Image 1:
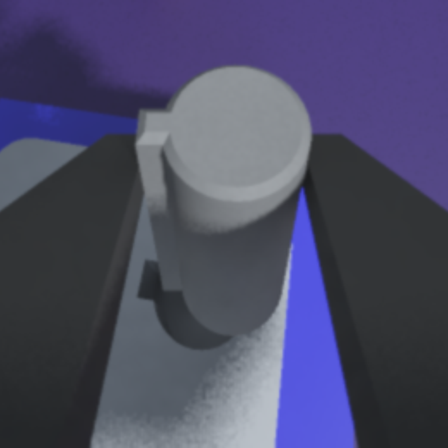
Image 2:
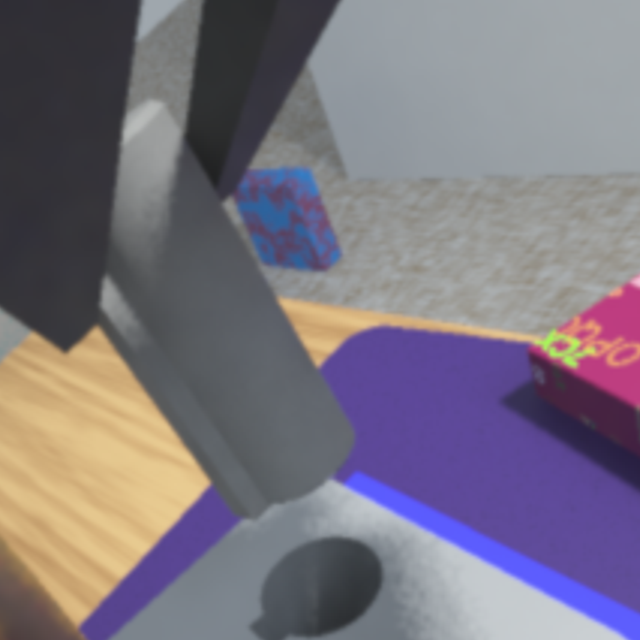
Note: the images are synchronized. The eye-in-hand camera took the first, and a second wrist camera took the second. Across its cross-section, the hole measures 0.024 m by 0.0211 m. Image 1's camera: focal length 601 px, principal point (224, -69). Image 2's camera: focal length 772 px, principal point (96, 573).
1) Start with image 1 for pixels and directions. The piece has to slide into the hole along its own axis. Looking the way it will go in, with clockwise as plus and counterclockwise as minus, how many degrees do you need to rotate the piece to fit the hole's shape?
+10°
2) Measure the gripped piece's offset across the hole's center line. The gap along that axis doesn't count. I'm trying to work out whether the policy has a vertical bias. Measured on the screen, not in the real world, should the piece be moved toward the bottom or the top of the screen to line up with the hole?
Top
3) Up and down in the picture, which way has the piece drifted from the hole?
Down
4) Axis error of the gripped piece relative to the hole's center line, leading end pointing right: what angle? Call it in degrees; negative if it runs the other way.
-2
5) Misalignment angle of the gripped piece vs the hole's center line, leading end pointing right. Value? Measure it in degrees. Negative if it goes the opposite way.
-2
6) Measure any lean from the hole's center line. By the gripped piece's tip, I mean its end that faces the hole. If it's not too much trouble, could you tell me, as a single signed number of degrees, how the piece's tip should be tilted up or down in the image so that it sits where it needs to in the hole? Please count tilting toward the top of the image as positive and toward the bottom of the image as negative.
+11°
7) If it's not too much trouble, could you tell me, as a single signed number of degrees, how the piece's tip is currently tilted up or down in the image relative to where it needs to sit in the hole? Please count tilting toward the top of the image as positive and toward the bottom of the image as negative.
-11°
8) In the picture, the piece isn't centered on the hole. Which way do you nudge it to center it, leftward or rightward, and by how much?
Leftward, 6.7 mm
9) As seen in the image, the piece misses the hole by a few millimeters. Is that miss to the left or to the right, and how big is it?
To the right, 6.7 mm
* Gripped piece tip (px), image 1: (232, 278)
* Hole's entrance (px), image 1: (202, 289)
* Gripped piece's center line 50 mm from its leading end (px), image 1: (235, 132)
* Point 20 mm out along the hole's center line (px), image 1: (196, 274)
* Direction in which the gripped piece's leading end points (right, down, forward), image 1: [0.00, 0.75, 0.66]
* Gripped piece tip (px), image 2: (300, 466)
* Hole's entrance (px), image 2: (319, 585)
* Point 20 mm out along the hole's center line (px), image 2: (274, 507)
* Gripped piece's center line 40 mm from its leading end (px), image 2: (152, 236)
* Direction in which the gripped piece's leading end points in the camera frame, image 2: [0.59, 0.67, 0.45]
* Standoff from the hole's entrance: 22.5 mm
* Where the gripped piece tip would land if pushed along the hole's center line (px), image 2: (347, 557)
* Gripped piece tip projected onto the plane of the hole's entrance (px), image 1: (234, 294)
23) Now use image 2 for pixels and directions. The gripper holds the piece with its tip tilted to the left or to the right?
The tip is tilted to the right.
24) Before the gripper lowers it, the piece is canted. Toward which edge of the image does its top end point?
Left
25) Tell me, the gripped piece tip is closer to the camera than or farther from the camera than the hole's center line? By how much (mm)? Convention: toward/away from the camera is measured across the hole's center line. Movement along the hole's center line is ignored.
Farther, 2.6 mm
